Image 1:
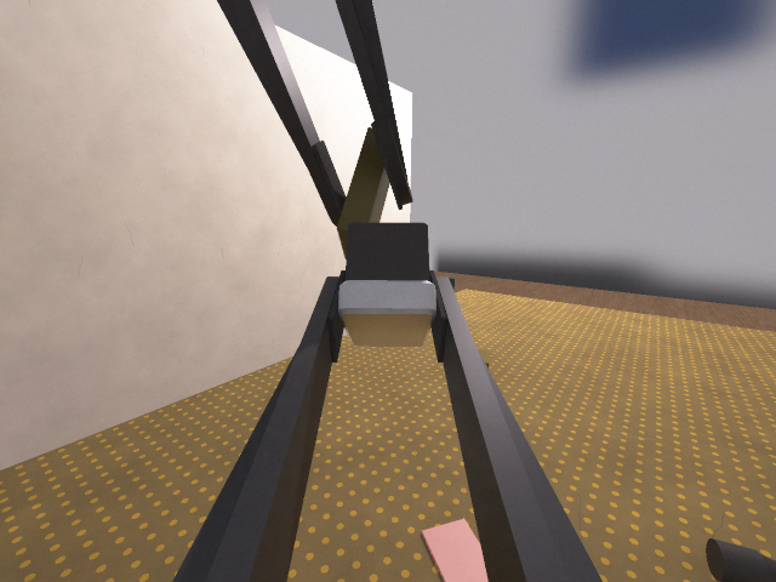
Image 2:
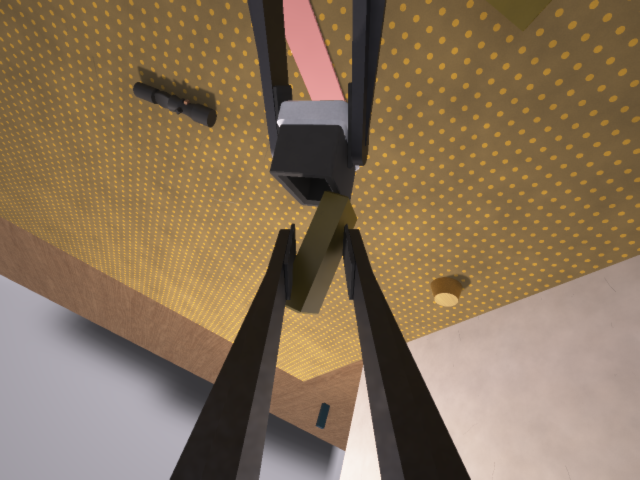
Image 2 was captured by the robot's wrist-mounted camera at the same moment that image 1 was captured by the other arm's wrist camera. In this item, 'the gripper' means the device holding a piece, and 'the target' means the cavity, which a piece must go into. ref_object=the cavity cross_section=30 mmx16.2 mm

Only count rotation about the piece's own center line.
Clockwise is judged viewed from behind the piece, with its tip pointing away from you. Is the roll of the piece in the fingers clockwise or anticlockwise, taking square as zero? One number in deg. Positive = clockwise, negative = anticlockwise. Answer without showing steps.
-16

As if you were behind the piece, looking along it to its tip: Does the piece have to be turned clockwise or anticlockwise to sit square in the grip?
clockwise
